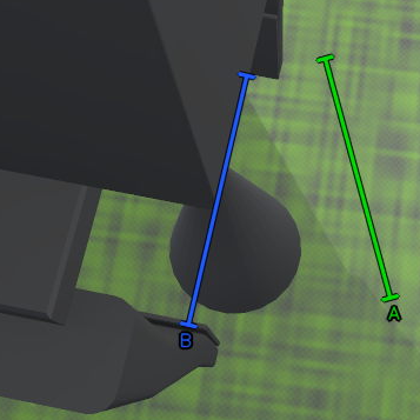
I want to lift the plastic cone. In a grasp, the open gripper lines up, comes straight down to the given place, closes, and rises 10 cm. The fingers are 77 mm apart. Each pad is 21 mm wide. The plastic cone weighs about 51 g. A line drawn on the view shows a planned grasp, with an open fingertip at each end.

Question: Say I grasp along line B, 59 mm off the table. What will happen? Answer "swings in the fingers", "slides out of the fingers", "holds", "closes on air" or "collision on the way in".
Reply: holds
